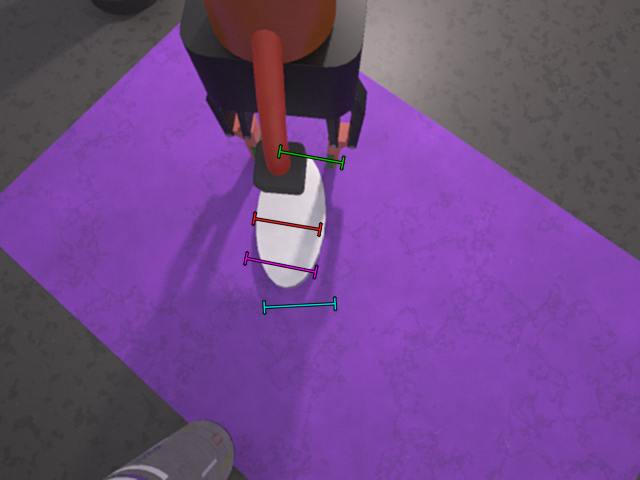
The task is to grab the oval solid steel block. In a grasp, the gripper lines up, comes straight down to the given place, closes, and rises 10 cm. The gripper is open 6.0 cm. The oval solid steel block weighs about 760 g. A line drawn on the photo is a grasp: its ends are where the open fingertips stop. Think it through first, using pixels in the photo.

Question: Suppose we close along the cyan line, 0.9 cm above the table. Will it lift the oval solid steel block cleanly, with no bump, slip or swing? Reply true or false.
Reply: Open fingertips: (264, 307) and (335, 303)
Way in: clear.
Between the pads: nothing. They close 0.7 cm to the side of it.
Answer: false
